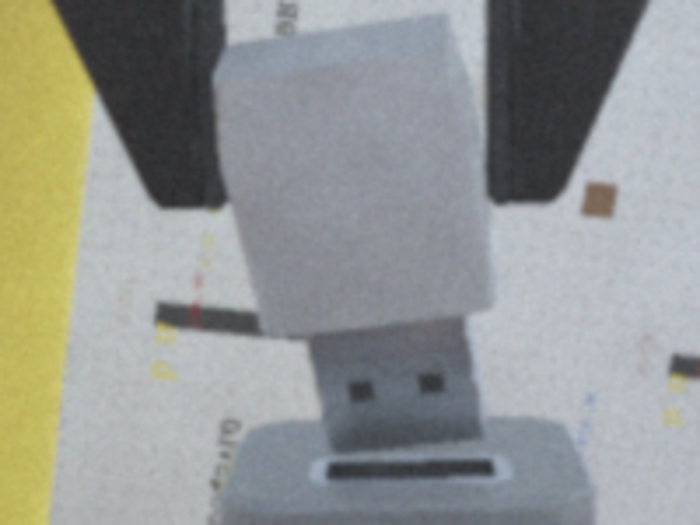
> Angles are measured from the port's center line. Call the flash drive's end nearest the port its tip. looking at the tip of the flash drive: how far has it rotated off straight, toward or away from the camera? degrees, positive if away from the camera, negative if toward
+19.9°
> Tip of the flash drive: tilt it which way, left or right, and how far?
8.5° to the left
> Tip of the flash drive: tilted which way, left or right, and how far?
8.5° to the right
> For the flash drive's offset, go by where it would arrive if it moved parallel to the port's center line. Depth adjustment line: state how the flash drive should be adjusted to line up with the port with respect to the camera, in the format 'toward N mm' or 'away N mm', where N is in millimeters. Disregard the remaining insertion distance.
toward 3.9 mm
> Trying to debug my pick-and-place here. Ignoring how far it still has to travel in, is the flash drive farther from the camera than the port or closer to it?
Farther
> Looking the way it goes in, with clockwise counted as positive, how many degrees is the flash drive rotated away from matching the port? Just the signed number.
+4.3
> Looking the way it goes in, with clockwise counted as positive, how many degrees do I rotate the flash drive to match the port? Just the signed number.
-4.3
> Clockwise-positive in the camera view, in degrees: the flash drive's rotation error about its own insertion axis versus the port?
4.3°
